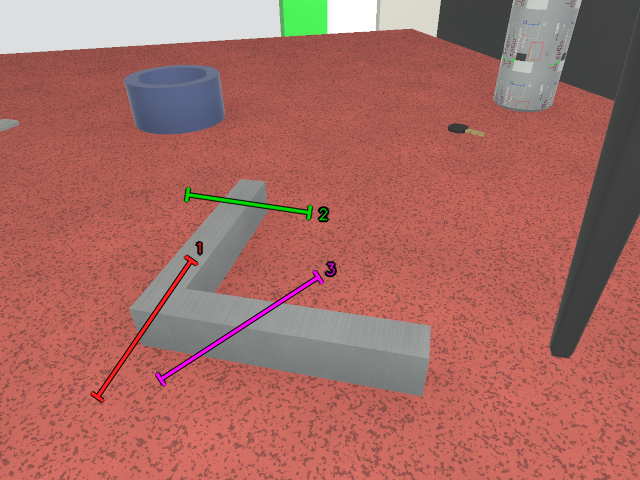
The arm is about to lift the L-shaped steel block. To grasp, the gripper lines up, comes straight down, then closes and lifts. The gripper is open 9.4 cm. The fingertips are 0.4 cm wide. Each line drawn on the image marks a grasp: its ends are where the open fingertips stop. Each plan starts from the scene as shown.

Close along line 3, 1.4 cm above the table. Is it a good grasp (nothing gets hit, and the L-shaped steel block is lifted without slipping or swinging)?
No

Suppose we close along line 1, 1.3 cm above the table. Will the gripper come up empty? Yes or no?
Yes
